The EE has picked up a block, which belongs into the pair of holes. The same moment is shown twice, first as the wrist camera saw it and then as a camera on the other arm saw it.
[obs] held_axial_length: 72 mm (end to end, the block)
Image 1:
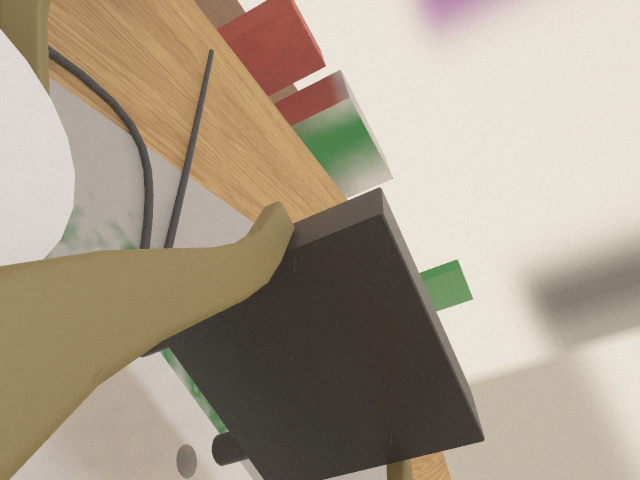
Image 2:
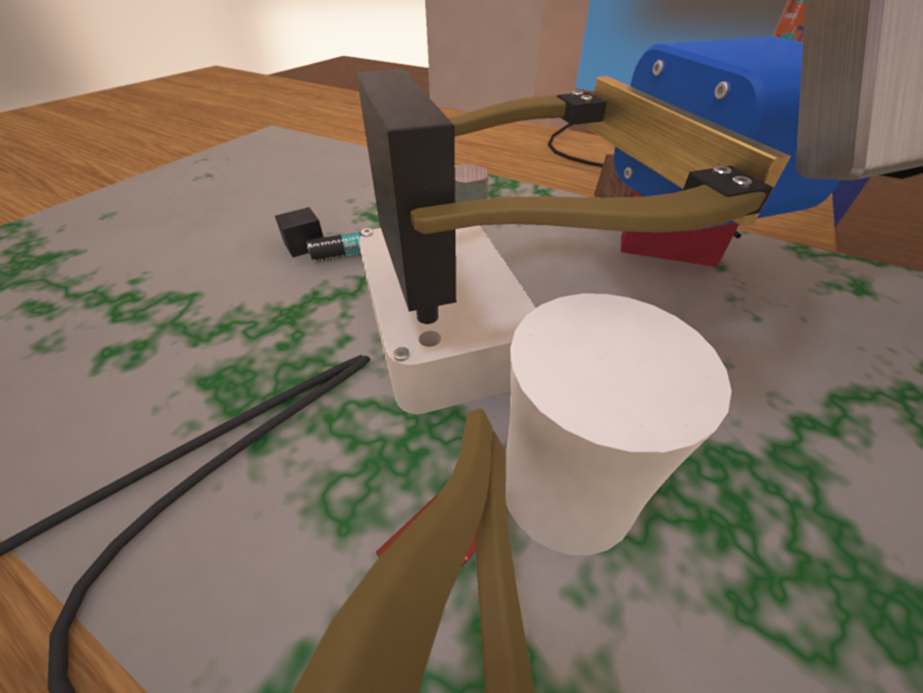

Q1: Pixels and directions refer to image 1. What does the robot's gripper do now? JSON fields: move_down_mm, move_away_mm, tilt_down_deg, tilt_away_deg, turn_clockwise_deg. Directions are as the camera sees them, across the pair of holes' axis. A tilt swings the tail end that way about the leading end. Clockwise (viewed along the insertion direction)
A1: {"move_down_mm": 0.4, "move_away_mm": 0.0, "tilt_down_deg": 0, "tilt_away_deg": 0, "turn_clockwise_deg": 0}

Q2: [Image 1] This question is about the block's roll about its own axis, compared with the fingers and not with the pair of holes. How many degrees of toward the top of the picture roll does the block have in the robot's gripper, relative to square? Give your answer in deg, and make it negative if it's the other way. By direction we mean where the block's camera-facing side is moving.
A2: 0.0

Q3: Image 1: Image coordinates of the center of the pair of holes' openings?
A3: (147, 411)

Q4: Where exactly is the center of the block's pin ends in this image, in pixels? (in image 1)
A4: (181, 399)

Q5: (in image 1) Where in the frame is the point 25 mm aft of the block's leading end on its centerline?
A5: (259, 373)

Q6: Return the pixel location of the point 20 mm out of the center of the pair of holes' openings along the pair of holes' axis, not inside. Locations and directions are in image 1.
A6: (206, 392)

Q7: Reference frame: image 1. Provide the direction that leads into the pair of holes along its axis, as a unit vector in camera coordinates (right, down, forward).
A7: [-0.89, 0.36, 0.26]

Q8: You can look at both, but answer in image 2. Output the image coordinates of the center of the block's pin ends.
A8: (416, 287)

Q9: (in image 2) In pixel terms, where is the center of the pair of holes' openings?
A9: (418, 307)

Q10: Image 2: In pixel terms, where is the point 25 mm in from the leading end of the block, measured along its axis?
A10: (411, 234)

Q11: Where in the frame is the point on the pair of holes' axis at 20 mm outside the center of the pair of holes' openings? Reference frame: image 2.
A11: (414, 270)

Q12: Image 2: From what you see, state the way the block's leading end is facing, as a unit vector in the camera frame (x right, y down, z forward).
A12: [0.00, 0.71, 0.70]

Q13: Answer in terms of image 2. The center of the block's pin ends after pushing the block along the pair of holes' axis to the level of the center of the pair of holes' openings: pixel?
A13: (418, 308)

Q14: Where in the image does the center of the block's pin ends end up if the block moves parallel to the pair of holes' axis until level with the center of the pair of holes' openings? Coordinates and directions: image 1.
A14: (147, 410)
